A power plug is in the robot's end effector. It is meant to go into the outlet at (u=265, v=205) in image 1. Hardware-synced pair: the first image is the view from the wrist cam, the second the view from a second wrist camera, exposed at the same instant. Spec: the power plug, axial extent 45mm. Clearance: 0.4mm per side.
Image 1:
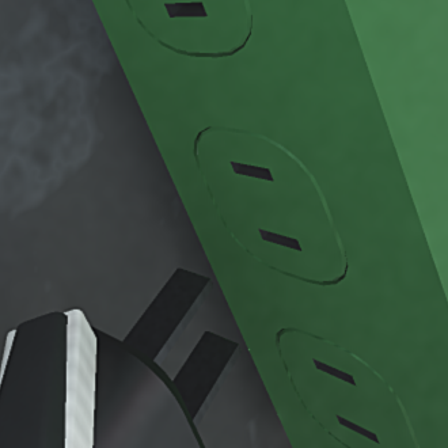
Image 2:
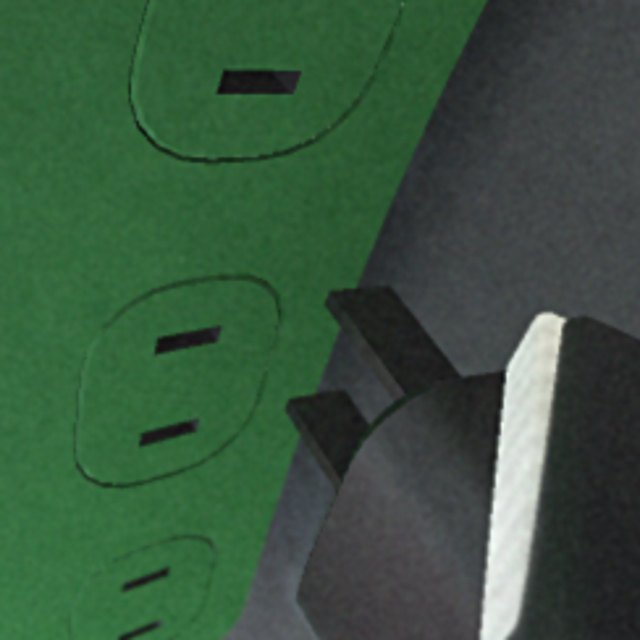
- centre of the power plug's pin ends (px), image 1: (210, 307)
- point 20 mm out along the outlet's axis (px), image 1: (187, 313)
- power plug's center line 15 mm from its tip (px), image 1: (152, 394)
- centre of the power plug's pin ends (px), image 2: (332, 346)
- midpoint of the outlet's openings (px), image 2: (177, 388)
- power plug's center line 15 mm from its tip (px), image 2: (417, 466)
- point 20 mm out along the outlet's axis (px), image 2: (269, 535)
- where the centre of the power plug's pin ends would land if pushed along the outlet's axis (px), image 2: (279, 277)
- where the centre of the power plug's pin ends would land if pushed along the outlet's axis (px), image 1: (247, 256)
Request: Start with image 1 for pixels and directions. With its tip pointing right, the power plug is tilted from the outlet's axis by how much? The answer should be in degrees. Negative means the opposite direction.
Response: -1
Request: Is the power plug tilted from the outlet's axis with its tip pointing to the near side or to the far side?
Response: far side
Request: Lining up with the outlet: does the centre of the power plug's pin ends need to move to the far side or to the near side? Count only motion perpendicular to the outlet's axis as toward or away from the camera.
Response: near side
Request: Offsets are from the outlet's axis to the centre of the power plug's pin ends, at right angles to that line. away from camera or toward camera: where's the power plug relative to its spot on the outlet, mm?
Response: away from camera, 15.0 mm
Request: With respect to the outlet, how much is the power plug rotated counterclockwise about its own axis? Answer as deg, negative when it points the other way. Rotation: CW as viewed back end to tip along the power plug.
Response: -1
